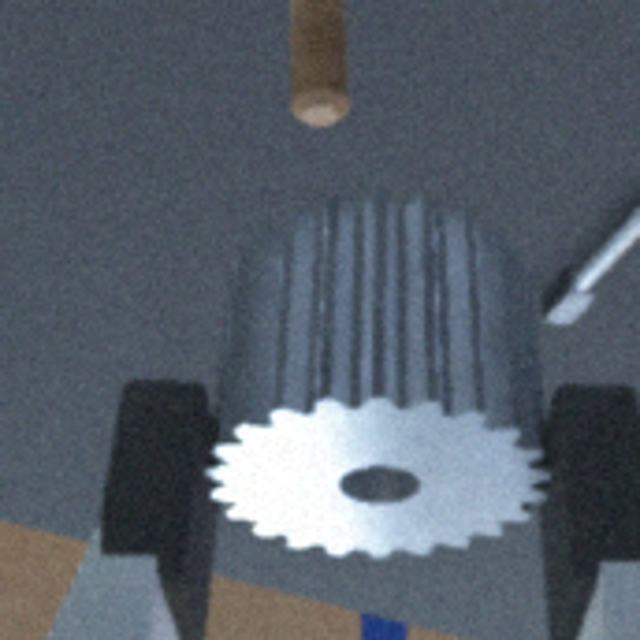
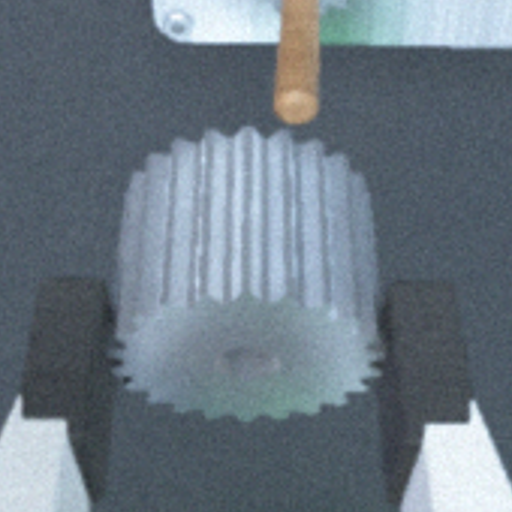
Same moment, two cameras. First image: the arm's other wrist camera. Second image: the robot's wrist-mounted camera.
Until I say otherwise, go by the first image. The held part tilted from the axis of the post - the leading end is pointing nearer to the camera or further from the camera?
further
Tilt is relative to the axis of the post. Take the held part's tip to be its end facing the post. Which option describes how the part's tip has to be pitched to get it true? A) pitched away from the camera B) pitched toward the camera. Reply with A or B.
B
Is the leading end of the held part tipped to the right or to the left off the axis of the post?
right
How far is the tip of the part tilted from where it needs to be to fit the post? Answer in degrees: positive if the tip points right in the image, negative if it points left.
+3°
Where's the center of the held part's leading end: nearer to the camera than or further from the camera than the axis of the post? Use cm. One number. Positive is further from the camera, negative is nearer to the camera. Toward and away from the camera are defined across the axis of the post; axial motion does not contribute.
0.23
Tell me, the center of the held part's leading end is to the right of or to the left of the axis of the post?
right
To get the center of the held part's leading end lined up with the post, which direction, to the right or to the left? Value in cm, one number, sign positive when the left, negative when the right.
0.54
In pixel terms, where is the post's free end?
(320, 116)
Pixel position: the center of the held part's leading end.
(380, 288)
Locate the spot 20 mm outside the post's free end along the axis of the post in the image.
(325, 278)
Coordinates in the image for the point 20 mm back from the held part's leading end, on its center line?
(378, 473)
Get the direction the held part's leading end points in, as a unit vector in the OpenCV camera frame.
[0.01, -0.73, 0.68]
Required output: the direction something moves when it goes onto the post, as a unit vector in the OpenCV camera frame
[-0.05, -0.82, 0.58]
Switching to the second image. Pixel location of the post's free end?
(295, 113)
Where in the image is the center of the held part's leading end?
(247, 204)
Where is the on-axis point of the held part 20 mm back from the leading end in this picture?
(246, 353)
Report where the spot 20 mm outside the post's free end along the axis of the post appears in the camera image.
(290, 218)
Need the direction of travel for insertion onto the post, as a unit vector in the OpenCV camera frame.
[0.07, -0.63, 0.77]
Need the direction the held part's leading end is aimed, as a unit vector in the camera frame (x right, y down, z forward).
[0.01, -0.73, 0.68]
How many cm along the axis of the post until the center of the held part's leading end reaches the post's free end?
2.02 cm
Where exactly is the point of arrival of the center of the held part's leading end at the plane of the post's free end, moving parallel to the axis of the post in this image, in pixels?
(257, 99)
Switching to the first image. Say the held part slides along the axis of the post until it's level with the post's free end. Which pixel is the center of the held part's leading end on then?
(370, 126)
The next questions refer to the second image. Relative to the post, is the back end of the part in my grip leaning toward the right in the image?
Yes
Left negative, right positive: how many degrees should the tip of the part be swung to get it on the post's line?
4°
